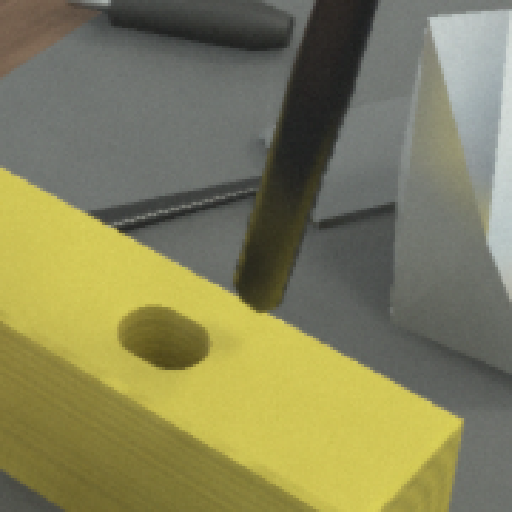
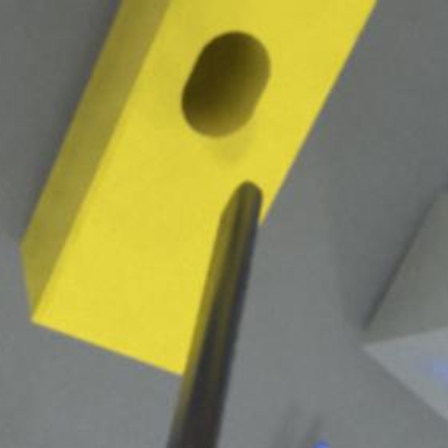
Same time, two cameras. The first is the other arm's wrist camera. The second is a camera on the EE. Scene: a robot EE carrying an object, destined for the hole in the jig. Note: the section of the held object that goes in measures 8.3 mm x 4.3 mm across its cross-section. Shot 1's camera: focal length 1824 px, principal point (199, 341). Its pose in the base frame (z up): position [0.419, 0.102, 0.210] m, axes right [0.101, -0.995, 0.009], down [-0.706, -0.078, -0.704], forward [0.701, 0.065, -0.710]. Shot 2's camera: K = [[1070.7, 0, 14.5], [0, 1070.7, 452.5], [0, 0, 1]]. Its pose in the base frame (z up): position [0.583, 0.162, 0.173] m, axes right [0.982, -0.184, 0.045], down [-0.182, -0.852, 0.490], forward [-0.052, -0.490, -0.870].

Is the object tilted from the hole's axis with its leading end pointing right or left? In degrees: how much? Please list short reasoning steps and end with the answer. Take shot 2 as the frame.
Leading end at (243, 195)
50 mm back along its center line: (201, 402)
If it were straight, that would be at (354, 330)
The difference has a component of 135.1 px left
At about 9.22 px/mm, that's 135.1 / 9.22 = 14.7 mm
Its tail end leans asin(14.7 / 50) = 17° that way, so its leading end points right
Answer: 17° right

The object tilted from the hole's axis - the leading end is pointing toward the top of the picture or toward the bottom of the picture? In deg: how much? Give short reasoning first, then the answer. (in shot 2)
Leading end at (243, 195)
50 mm back along its center line: (201, 402)
If it were straight, that would be at (354, 330)
The difference has a component of 82.3 px toward the bottom of the picture
At about 8.56 px/mm, that's 82.3 / 8.56 = 9.6 mm
Its tail end leans asin(9.6 / 50) = 11° that way, so its leading end points toward the top of the picture
Answer: 11° up

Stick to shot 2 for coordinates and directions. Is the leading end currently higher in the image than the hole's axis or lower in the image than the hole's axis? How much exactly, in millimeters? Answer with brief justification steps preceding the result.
Leading end at (243, 195), hole at (225, 85)
Gap along the axis ≈ 9.8 mm
Pushed straight in, it lands at (229, 177)
Its miss has a component of 92.3 px toward the bottom of the picture
Scale that way ≈ 6.84 px/mm
Offset = 92.3 / 6.84 = 13.5 mm
Answer: 13.5 mm lower
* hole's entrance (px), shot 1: (163, 337)
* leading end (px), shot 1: (254, 301)
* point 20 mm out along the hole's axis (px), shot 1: (163, 240)
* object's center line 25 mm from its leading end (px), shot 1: (279, 220)
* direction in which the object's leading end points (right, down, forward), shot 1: [-0.11, 0.42, 0.90]
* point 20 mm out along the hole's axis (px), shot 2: (258, 115)
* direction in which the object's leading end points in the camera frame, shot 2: [0.25, -0.63, 0.73]
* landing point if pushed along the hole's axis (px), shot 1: (252, 347)
